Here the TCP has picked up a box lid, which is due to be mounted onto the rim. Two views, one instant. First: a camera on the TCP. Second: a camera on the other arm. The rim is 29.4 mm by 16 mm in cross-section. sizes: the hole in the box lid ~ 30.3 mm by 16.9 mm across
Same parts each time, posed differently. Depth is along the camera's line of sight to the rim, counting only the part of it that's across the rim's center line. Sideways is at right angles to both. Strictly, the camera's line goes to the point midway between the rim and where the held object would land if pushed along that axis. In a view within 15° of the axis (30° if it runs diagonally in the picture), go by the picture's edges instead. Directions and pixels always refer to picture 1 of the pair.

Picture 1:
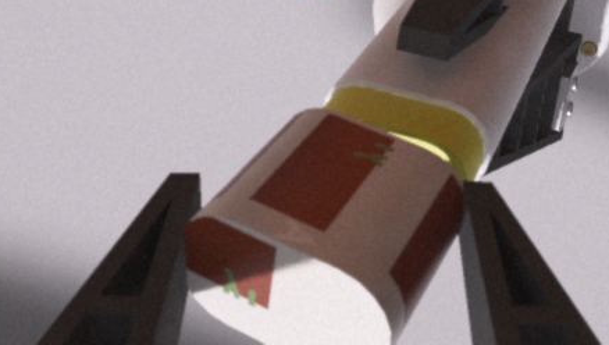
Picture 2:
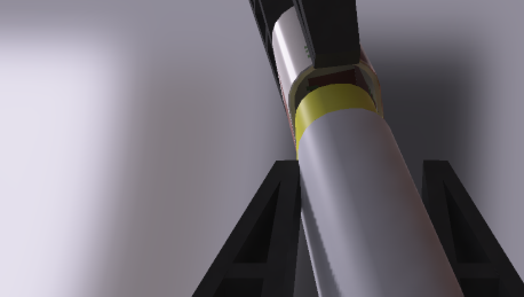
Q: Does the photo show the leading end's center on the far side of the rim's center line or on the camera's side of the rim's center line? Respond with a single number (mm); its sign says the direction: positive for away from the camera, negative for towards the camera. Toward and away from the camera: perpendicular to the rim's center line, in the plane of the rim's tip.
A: -1.9

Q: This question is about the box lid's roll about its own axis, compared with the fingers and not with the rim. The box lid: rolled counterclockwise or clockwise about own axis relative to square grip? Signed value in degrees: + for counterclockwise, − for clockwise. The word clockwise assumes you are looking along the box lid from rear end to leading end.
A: -6.5

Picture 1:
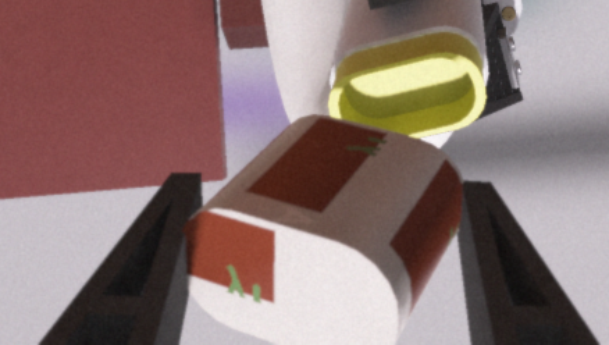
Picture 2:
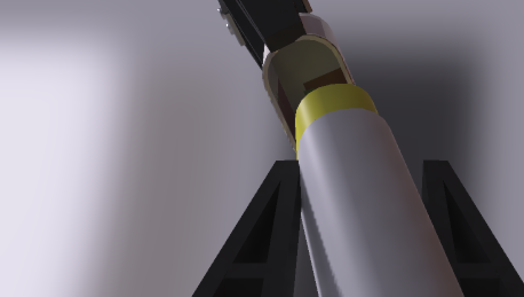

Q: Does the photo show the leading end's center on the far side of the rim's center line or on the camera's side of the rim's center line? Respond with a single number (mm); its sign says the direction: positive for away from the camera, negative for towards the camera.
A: 1.9

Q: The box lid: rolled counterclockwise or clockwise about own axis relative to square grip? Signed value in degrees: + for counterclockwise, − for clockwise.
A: -0.3

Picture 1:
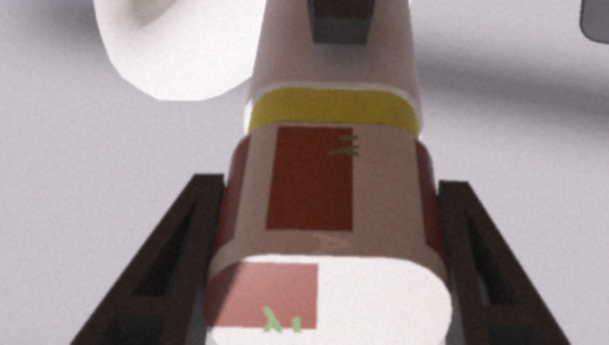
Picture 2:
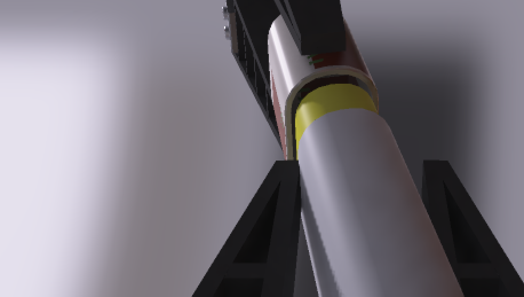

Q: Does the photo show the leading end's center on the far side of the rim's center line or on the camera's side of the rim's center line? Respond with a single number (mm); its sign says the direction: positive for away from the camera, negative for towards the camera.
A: 0.0

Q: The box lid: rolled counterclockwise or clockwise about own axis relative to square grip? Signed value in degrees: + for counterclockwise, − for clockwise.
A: 0.0

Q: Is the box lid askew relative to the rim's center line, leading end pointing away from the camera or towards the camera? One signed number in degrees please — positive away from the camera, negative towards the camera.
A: 0.0
